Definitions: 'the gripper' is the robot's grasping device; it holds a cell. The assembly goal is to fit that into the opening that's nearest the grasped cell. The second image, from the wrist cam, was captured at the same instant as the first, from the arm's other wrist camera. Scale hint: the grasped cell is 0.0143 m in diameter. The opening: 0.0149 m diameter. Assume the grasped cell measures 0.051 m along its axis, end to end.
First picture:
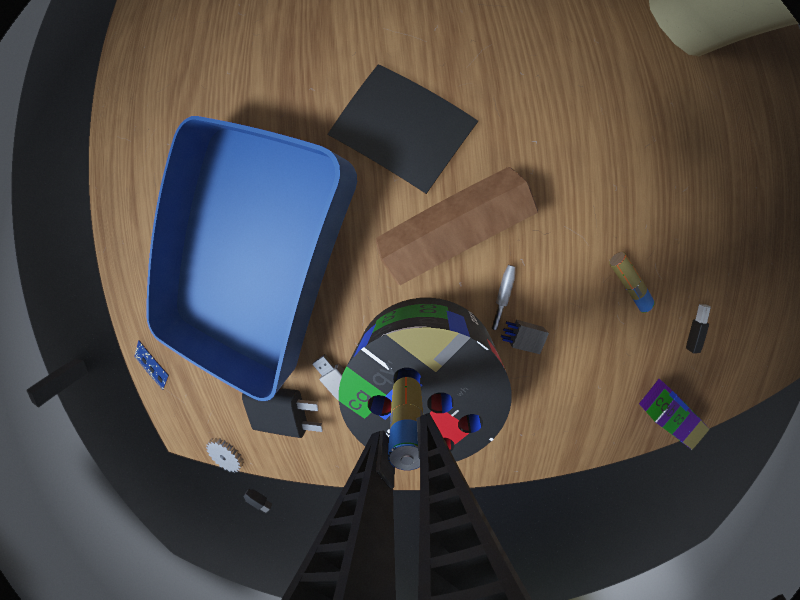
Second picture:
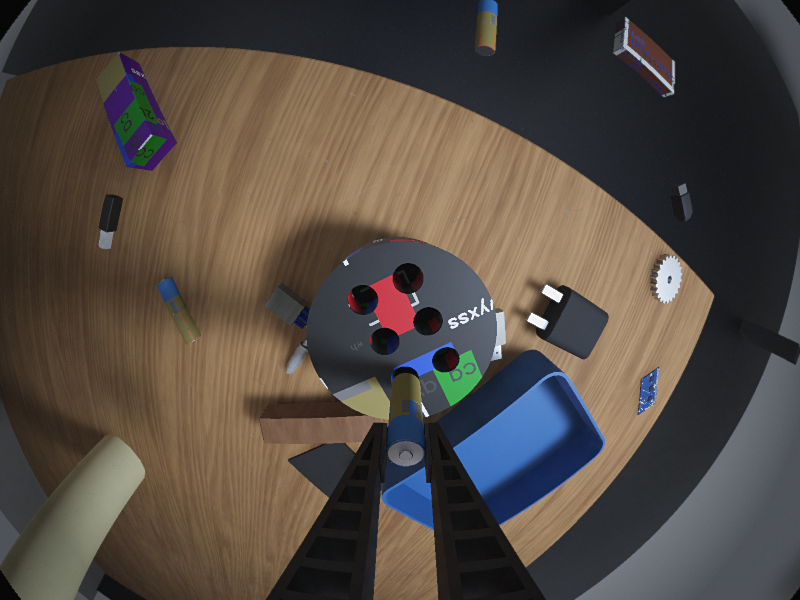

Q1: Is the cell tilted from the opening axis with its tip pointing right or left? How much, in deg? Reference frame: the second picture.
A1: right, 5 degrees

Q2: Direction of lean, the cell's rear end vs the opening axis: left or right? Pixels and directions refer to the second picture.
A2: left
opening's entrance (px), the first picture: [407, 379]
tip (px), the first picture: [406, 388]
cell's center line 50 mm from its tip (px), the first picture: [407, 458]
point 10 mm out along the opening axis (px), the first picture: [405, 390]
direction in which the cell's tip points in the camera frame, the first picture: [0.00, -0.27, 0.96]
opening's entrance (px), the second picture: [404, 378]
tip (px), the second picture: [405, 385]
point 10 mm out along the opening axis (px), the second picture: [406, 388]
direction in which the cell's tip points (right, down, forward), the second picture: [0.00, -0.27, 0.96]
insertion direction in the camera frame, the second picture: [-0.08, -0.27, 0.96]
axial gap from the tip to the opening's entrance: 7.9 mm
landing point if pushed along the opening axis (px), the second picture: [404, 377]
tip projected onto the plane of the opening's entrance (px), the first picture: [407, 380]

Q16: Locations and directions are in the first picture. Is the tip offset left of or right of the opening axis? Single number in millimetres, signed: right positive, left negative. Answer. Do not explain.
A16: 0.5
